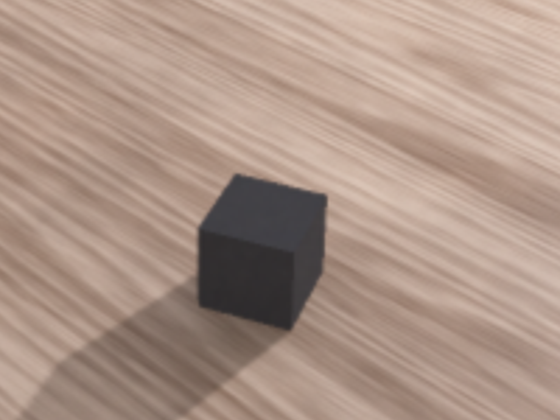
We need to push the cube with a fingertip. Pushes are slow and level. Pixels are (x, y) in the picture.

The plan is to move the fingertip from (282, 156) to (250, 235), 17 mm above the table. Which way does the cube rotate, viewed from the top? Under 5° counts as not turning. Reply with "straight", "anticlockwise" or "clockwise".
anticlockwise

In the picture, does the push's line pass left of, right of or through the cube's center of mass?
Left of it

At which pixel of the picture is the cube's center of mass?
(262, 250)

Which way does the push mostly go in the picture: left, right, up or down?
down
